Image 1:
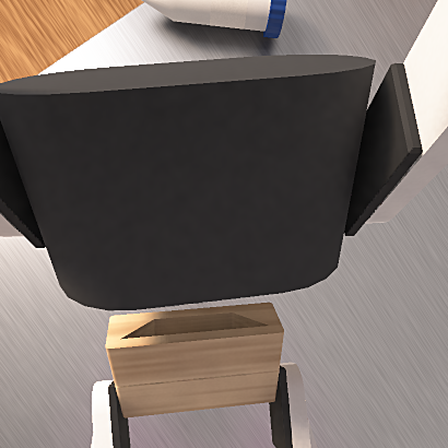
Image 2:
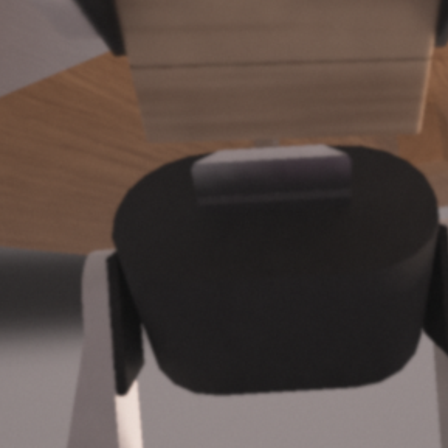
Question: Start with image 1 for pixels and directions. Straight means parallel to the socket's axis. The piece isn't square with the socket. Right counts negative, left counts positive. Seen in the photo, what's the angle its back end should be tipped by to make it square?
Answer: -1.8°
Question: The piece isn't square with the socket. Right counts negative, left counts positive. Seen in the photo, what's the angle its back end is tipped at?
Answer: 1.8°
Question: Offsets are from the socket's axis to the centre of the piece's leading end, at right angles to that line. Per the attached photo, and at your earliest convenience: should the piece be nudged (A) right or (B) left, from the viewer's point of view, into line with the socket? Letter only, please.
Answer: B
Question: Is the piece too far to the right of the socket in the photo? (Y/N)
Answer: Y
